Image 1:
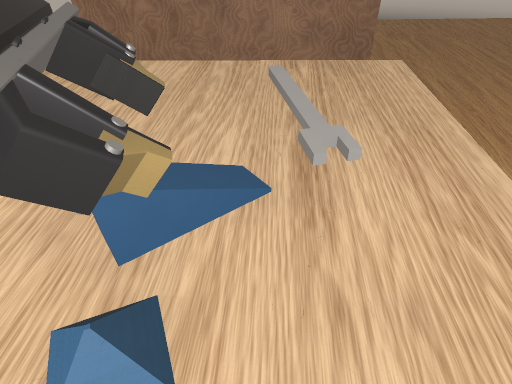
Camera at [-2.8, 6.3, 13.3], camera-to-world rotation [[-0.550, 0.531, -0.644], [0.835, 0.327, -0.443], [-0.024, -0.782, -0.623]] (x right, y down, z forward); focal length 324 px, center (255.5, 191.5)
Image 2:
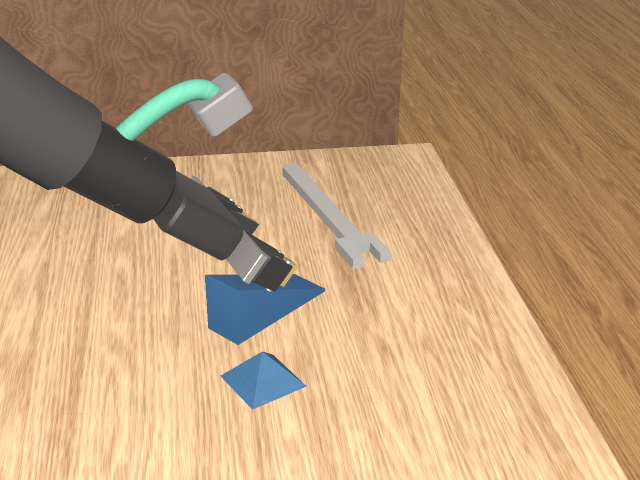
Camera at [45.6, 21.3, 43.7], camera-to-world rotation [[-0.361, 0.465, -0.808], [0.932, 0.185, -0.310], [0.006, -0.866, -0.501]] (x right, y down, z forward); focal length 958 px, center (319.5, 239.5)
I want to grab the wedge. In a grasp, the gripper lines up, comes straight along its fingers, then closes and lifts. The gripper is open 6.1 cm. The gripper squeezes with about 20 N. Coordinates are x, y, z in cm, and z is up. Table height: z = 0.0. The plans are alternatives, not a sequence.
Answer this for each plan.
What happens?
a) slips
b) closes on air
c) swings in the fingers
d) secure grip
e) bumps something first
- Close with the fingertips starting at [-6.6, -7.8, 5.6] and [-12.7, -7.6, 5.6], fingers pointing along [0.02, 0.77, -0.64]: b
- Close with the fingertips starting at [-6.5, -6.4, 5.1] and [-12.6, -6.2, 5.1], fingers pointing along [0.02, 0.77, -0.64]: a
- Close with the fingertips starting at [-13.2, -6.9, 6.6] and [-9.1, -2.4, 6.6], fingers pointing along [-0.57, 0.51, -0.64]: b
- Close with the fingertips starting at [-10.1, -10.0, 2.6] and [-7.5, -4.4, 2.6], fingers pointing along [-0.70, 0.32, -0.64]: d
